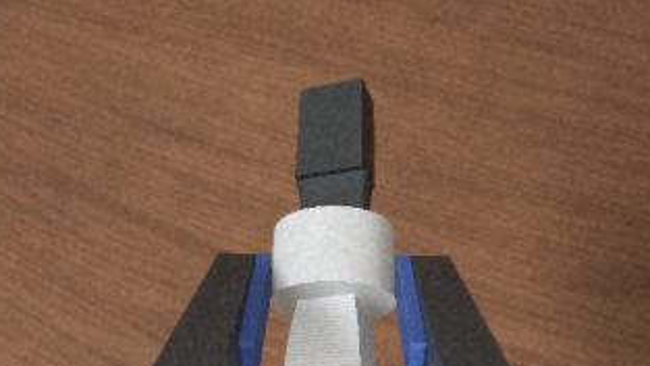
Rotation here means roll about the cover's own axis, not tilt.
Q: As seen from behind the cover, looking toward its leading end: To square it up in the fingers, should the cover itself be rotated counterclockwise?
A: no
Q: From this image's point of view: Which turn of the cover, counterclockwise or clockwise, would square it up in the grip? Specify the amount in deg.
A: clockwise, 19.4°
